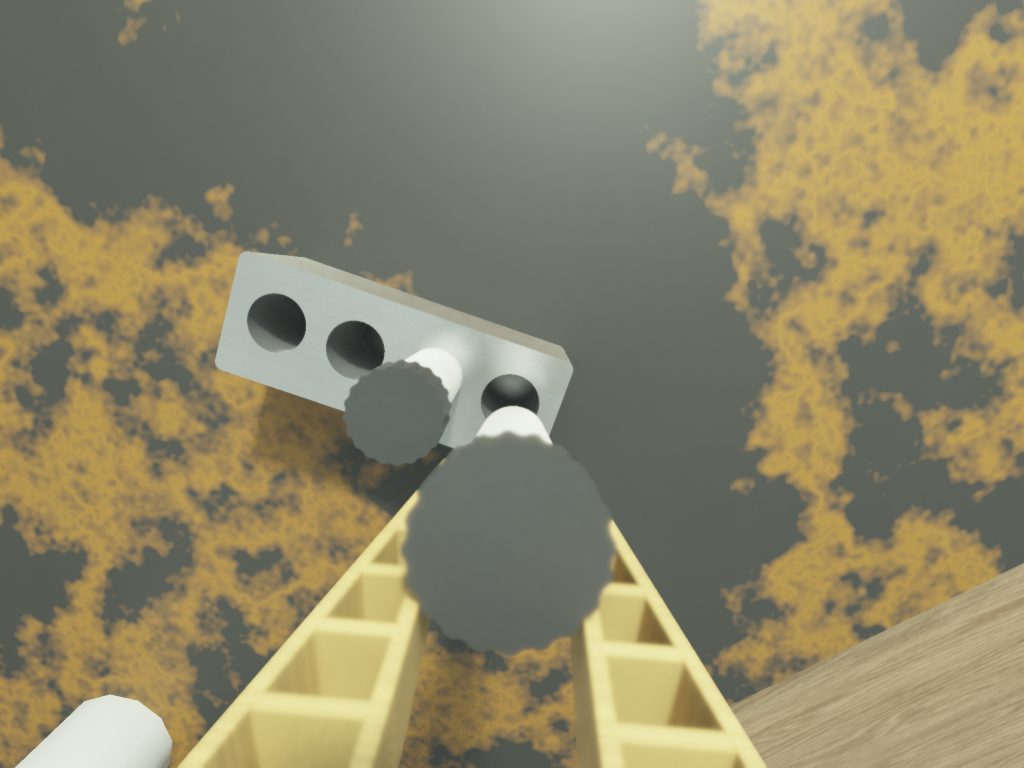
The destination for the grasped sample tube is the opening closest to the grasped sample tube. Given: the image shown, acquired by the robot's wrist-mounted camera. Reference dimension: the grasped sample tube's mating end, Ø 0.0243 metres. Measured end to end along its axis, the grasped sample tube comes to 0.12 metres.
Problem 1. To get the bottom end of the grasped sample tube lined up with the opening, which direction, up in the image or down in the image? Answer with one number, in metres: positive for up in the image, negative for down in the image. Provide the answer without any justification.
0.0065
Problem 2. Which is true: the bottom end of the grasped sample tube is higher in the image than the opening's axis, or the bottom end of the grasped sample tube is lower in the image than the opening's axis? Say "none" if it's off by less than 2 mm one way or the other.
lower
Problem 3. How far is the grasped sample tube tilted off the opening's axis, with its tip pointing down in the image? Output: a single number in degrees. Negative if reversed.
10
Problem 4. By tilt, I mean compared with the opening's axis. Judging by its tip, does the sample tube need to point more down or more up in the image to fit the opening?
up
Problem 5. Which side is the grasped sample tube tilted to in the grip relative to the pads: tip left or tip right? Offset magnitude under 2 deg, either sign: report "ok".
ok
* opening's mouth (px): [510, 402]
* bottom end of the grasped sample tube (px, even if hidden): [512, 439]
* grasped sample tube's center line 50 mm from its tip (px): [511, 462]
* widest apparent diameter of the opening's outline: 59 px
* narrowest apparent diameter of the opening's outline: 57 px
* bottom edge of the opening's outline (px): [510, 431]
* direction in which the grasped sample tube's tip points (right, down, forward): [0.01, -0.02, 1.00]
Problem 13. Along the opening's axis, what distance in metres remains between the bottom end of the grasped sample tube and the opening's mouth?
Hard to tell when looking along the axis: about 0.0170 to 0.0400 m. A look from the side would settle it.
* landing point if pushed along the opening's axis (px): [514, 417]
